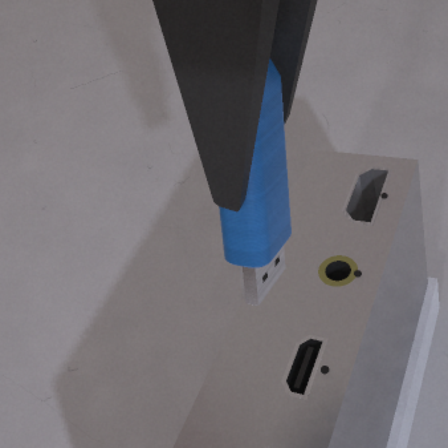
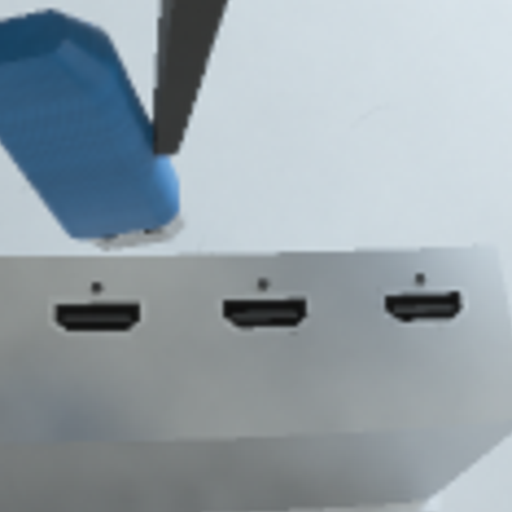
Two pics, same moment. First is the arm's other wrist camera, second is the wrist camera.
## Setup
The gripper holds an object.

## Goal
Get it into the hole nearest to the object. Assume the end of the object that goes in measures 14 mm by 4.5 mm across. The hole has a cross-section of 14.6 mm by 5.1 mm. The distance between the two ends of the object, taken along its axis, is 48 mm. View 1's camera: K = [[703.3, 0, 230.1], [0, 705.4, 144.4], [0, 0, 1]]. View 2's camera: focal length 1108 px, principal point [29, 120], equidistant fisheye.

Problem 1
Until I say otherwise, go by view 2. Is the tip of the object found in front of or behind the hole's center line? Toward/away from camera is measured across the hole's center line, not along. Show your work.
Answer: View 2: tip at [137, 232], hole at [97, 317]
View 1: tip at [262, 285], hole at [303, 365]
Let g be the gap along the axis, d the offset away from view 2's camera, and s the offset to the right in view 2
s ≈ 4.5 mm
In view 2 it looks 12.4 mm out along the axis: 0.39 g + 0.92 d - 0.03 s = 12.4
In view 1 it looks 16.8 mm out along the axis: 0.56 g - 0.55 d - 0.62 s = 16.8
Solving: g = 34.1 mm, d = -0.9 mm
Answer: In front
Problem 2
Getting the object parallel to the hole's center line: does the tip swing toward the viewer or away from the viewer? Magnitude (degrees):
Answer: Toward, 3°
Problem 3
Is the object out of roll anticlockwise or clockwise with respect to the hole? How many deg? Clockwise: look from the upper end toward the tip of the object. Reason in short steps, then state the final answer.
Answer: Across its tip, its midline runs from [90, 239] to [186, 224]
Matched to the hole, that would run from [90, 239] to [186, 224]
So it's rolled about 0°
Answer: 0°
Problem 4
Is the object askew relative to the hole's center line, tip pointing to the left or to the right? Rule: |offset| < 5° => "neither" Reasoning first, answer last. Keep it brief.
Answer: Tip at [137, 232]
30 mm back along its center line: [73, 124]
If it were straight, that would be at [155, 115]
The difference has a component of 80.7 px to the left
At about 8.45 px/mm, that's 80.7 / 8.45 = 9.6 mm
Its upper end leans asin(9.6 / 30) = 19° that way, so its tip points to the right
Answer: Right
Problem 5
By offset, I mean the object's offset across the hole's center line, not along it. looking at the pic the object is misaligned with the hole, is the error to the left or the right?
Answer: to the right
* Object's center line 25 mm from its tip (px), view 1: [252, 172]
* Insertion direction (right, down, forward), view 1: [0.22, 0.76, 0.61]
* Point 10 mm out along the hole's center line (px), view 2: [99, 293]
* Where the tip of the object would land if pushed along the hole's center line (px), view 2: [123, 325]
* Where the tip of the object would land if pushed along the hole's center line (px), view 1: [291, 379]
